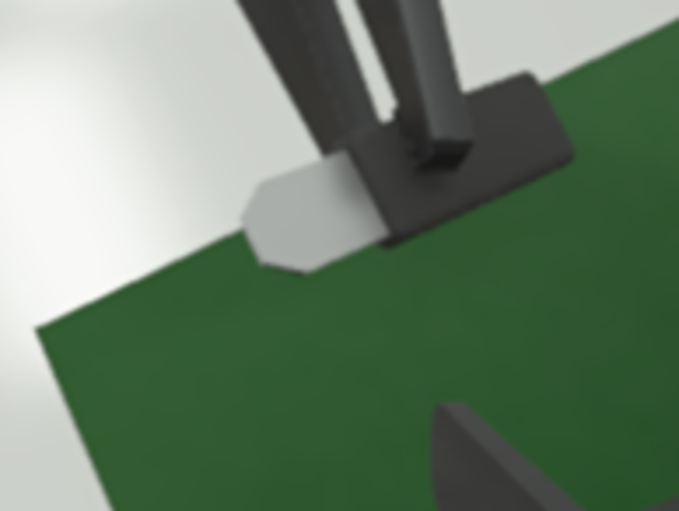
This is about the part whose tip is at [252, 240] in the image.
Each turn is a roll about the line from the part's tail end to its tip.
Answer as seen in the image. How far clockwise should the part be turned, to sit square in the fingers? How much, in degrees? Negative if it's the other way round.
-16.3

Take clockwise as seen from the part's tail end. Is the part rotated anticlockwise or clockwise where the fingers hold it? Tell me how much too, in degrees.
16.3° anticlockwise
